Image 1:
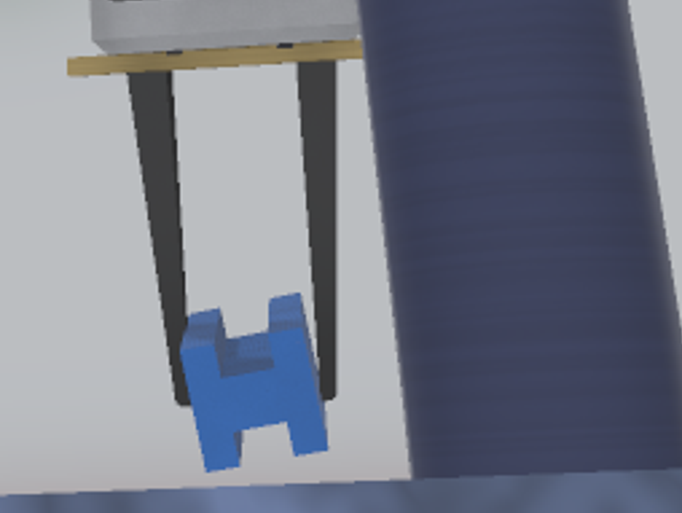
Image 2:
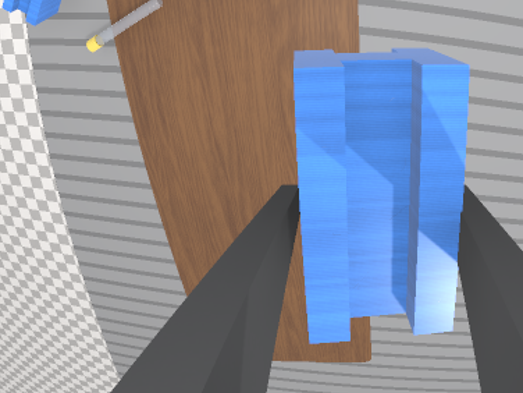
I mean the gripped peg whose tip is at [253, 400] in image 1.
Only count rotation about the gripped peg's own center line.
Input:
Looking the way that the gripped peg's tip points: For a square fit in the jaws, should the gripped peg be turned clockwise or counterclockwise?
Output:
Counterclockwise
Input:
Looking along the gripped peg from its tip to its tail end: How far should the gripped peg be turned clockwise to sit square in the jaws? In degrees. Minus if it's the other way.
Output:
8
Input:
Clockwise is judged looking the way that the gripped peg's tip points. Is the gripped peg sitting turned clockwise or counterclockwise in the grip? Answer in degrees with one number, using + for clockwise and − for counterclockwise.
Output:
8
